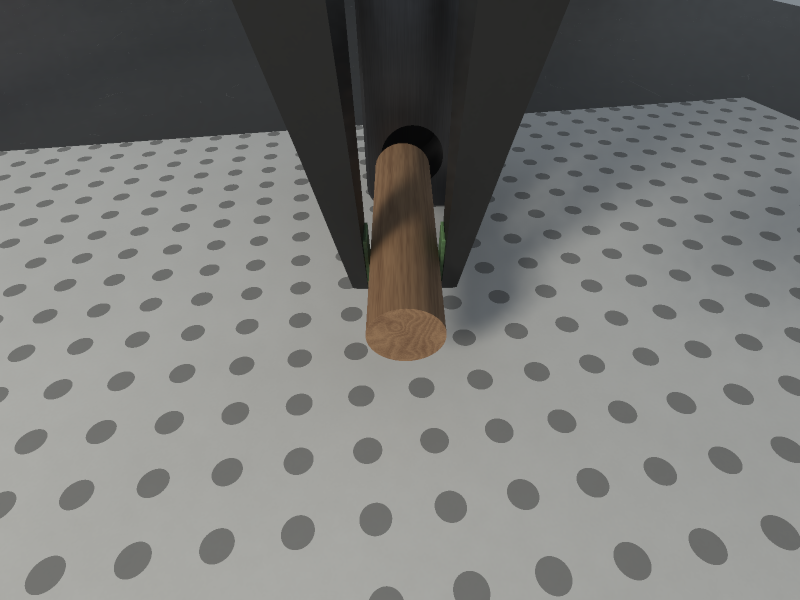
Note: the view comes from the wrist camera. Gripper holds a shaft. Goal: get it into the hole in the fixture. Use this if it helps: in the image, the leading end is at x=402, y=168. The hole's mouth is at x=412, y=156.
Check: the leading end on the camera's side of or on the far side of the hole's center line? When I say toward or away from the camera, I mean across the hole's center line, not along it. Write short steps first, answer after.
Leading end at x=402, y=168, hole at x=412, y=156
Gap along the axis ≈ 1.0 mm
Pushed straight in, it lands at x=402, y=167
Its miss has a component of 10.9 px away from the camera
Scale that way ≈ 2.65 px/mm
Offset = 10.9 / 2.65 = 4.1 mm
So: Far side

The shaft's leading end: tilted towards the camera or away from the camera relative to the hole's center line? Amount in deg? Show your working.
Leading end at x=402, y=168
50 mm back along its center line: x=404, y=258
If it were straight, that would be at x=403, y=246
The difference has a component of 12.1 px away from the camera
At about 2.93 px/mm, that's 12.1 / 2.93 = 4.1 mm
Its rear end leans asin(4.1 / 50) = 5° that way, so its leading end points towards the camera
So: 5° towards

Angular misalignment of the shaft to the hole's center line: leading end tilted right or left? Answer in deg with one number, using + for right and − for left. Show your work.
Leading end at x=402, y=168
50 mm back along its center line: x=404, y=258
If it were straight, that would be at x=403, y=246
The difference has a component of 0.6 px right
At about 3.55 px/mm, that's 0.6 / 3.55 = 0.2 mm
Its rear end leans asin(0.2 / 50) = 0° that way
So: 0

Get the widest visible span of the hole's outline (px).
62

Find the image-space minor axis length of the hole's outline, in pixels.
59

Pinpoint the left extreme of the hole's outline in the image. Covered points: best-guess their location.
x=381, y=157

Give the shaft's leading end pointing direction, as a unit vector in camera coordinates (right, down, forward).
[-0.01, -0.71, 0.70]

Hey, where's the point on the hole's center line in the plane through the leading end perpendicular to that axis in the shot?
x=412, y=157
